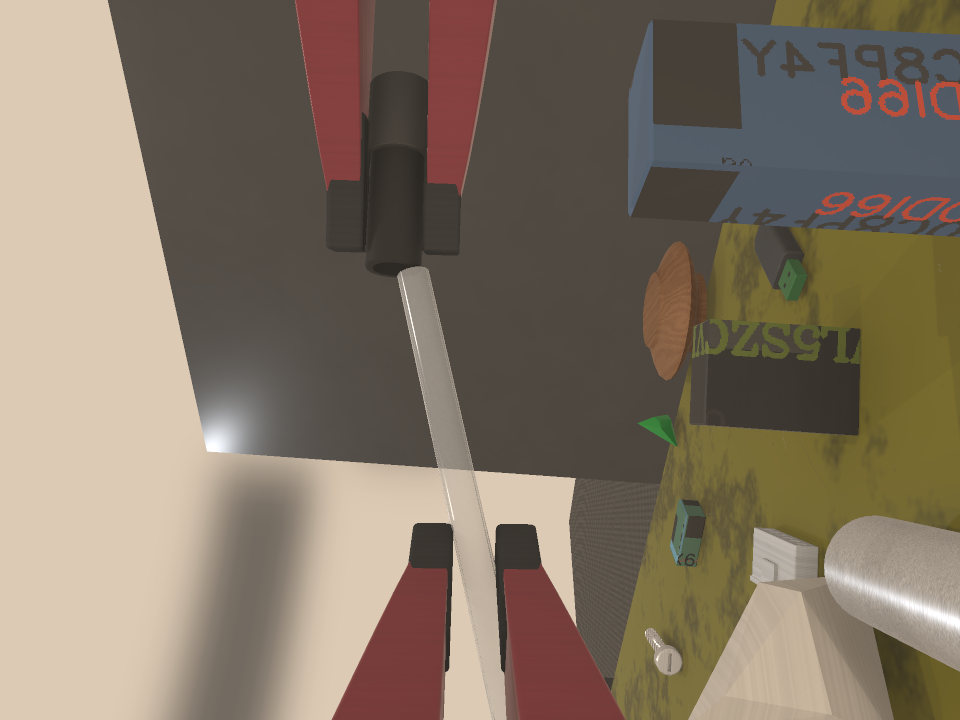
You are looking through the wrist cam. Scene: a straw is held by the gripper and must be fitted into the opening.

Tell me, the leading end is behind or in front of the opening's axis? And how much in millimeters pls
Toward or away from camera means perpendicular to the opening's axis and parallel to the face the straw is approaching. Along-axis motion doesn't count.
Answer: In front, 1.1 mm

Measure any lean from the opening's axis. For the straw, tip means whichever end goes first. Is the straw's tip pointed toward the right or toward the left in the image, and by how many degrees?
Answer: Toward the left, 14°

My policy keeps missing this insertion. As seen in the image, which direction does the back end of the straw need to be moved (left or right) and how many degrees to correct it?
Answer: Left, 14 degrees

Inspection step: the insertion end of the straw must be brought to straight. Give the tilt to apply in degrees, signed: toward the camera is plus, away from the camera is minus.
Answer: 6°

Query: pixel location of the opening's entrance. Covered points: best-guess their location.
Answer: (393,269)

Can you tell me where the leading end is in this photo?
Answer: (413,273)

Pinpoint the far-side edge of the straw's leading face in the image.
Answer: (412,279)

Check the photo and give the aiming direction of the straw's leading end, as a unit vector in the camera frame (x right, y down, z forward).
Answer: [-0.23, -0.94, 0.25]

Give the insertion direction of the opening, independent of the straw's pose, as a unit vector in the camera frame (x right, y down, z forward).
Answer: [0.02, -0.98, 0.18]

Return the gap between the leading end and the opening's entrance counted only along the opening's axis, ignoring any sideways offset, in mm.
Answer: 1.2 mm

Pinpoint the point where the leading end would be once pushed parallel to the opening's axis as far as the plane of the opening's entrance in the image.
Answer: (413,269)

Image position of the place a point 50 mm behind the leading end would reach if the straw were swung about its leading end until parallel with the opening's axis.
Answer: (404,467)

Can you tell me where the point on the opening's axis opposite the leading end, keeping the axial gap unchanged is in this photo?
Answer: (392,273)
